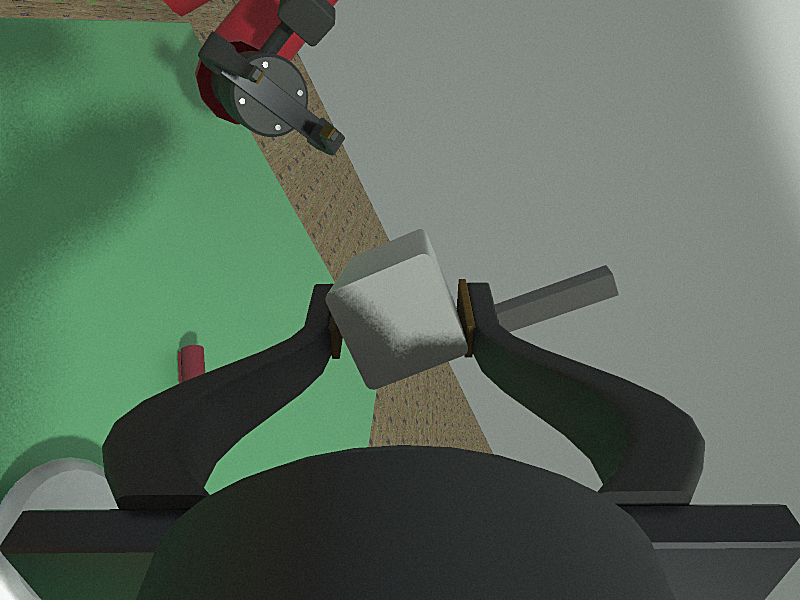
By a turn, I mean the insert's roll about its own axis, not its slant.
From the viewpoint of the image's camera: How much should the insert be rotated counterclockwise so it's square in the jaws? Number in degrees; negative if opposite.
-23
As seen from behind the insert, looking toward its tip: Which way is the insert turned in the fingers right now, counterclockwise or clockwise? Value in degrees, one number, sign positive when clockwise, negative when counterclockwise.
-23
